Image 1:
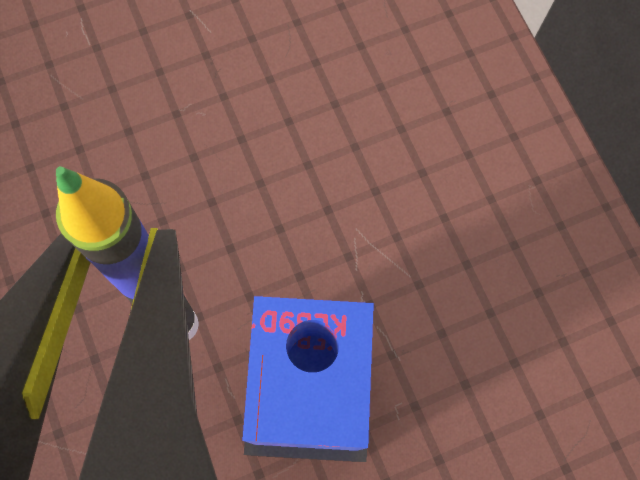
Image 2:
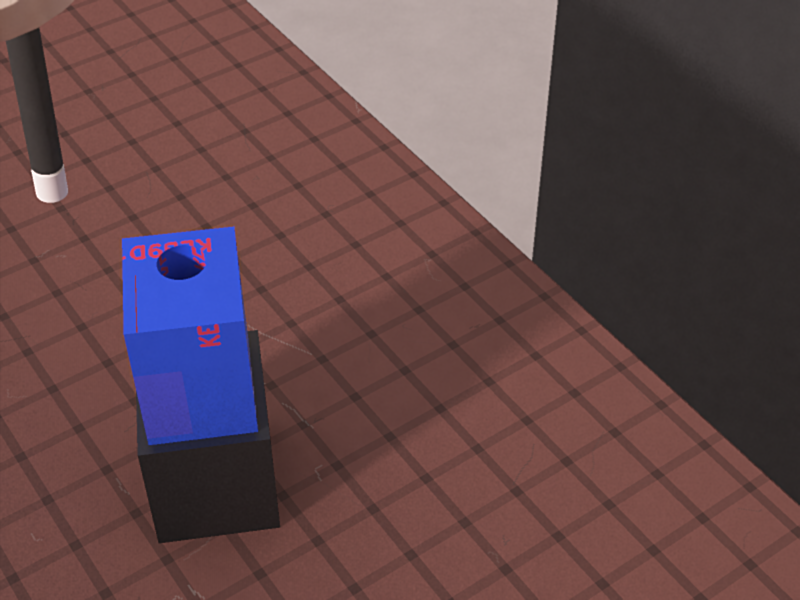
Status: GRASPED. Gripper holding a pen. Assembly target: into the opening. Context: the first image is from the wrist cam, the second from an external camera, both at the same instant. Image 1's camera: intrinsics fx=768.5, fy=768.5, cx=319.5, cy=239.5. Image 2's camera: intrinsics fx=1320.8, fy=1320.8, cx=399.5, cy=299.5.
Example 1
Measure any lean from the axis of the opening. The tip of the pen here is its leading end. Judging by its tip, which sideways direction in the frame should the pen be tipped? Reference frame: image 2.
Right
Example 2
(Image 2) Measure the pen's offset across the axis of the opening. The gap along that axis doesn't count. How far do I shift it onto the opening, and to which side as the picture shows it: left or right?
34.5 mm to the right
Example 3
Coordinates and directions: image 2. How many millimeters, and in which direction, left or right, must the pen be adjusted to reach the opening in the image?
34.5 mm, right
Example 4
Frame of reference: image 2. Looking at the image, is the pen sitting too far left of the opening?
Yes
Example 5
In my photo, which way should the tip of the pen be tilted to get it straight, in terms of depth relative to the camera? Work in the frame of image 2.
Toward the camera
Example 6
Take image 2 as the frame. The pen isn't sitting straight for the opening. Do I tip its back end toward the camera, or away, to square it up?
Away
